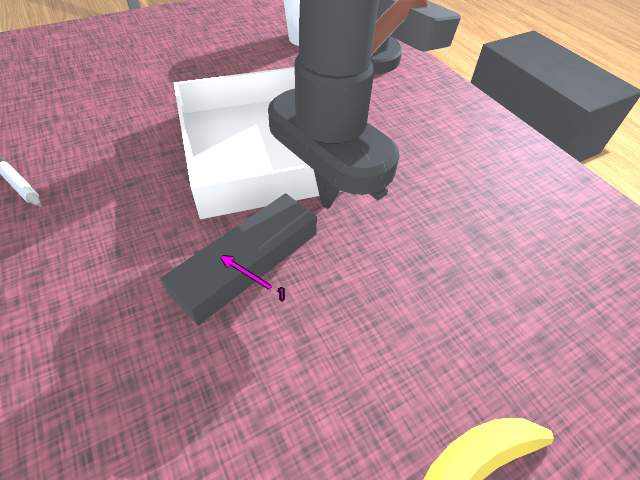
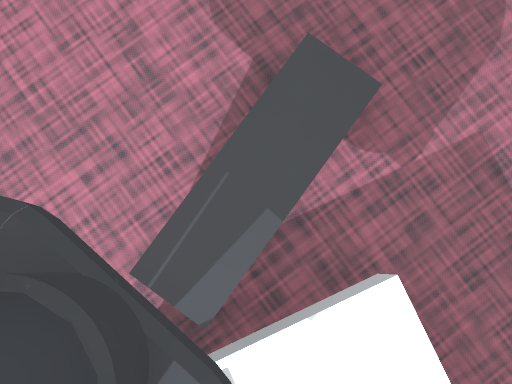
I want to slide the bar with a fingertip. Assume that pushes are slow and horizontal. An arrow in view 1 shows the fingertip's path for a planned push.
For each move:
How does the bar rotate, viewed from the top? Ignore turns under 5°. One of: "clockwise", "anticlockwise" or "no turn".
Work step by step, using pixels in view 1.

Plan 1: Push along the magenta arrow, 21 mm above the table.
Center of mass: [245, 254]
Path: [269, 287] to [223, 257]
Looking along the push, its line passes 18 mm left of the center of mass.
Pushing on the left turns it clockwise.
Answer: clockwise
